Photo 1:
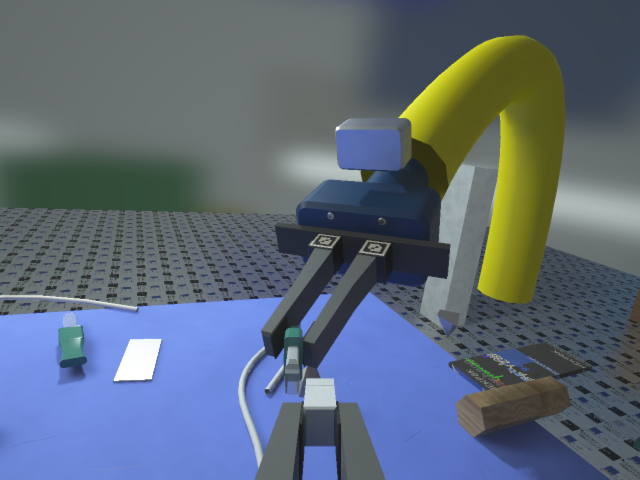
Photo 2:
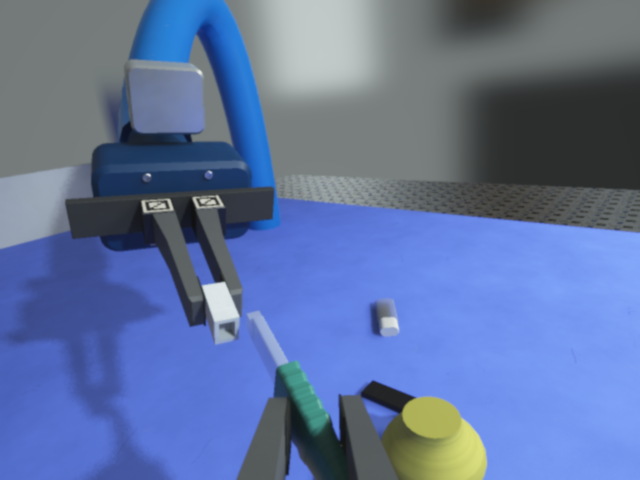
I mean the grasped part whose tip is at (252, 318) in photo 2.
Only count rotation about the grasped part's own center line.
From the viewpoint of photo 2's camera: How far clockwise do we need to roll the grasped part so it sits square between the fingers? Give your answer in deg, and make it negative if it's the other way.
-8
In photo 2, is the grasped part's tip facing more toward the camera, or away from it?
Away
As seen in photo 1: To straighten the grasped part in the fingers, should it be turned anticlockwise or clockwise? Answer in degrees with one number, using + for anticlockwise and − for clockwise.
-8
